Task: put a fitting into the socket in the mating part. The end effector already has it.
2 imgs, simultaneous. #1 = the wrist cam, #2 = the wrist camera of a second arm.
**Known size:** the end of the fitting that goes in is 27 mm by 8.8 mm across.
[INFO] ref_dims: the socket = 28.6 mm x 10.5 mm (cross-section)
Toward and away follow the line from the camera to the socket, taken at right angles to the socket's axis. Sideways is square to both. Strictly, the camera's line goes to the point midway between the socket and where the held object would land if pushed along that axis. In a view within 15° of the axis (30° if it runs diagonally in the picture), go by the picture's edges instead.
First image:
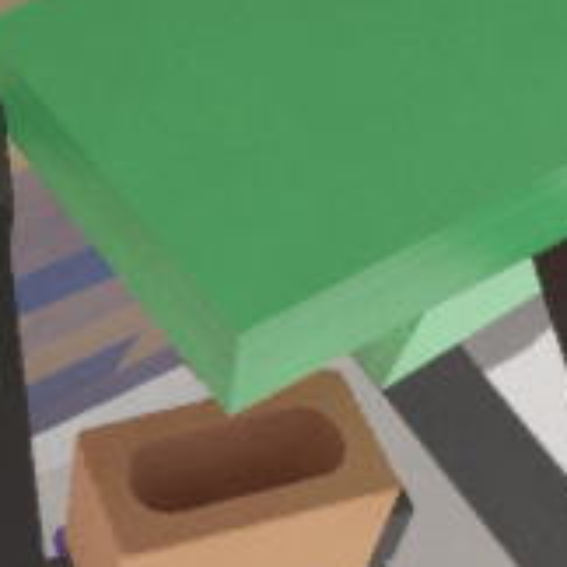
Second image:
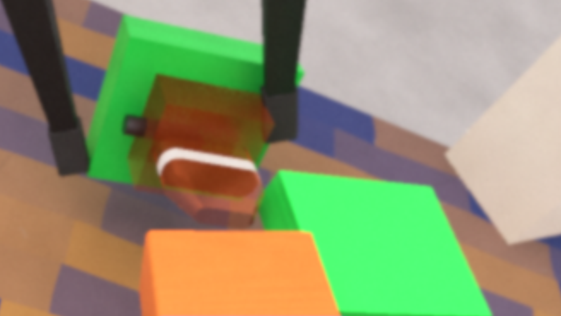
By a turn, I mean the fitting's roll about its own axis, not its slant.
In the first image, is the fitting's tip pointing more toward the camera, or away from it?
away
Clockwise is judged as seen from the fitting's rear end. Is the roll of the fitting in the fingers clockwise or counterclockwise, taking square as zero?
counterclockwise
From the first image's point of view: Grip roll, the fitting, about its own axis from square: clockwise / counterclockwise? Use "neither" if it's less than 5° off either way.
counterclockwise
